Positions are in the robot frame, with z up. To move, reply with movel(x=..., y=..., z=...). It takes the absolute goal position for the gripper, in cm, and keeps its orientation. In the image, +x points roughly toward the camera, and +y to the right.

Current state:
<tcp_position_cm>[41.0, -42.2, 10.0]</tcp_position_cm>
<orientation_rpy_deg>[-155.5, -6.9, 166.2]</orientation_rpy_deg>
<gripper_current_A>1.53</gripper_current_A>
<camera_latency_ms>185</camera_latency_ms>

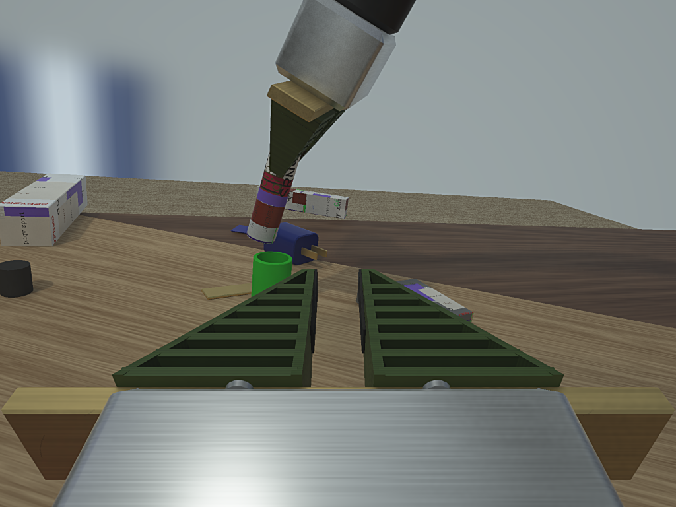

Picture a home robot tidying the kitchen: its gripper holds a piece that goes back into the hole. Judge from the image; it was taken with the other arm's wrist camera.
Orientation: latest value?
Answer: [-155.5, -6.9, 166.2]

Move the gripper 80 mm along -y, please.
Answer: movel(x=41.0, y=-50.2, z=10.0)
